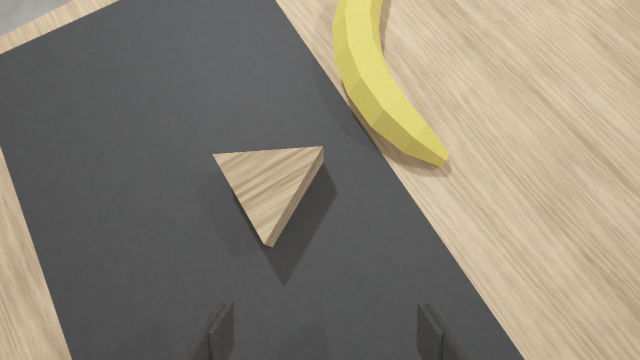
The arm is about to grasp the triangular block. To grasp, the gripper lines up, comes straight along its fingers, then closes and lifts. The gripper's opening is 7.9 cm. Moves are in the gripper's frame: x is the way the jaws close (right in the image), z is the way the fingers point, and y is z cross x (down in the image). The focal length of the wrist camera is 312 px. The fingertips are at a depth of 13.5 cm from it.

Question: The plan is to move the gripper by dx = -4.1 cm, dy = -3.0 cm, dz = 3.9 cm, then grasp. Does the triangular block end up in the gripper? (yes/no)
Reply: no

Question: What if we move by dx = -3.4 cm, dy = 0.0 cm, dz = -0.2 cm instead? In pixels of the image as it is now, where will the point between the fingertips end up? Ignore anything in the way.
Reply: (246, 326)

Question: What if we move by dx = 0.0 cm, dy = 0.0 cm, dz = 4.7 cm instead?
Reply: (324, 280)
